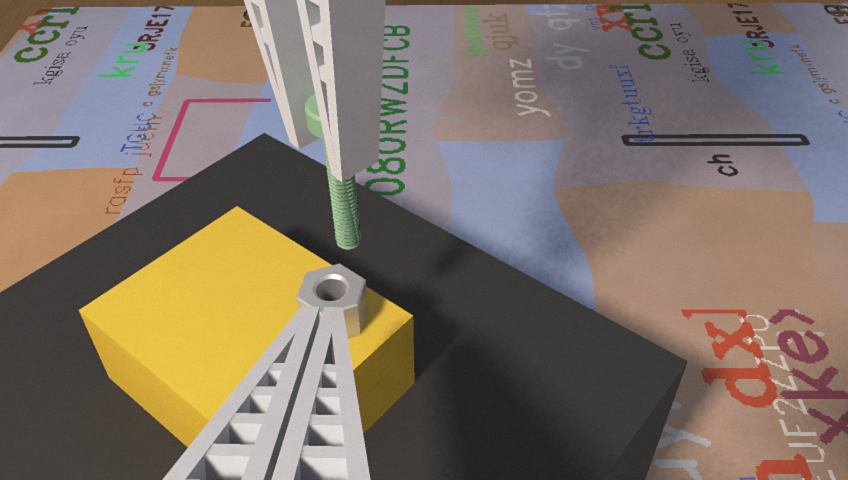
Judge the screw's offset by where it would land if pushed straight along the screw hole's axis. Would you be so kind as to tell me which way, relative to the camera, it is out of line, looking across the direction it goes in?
Away from the camera
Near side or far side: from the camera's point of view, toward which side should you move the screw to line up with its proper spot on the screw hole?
Near side
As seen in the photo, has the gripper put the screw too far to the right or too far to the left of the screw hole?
It has put it too far to the right.
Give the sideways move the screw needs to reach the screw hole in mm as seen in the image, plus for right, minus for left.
-5.2 mm
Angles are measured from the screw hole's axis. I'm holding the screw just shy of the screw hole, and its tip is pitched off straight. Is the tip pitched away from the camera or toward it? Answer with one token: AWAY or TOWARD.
AWAY
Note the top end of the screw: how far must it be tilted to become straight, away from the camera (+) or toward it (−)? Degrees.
3°
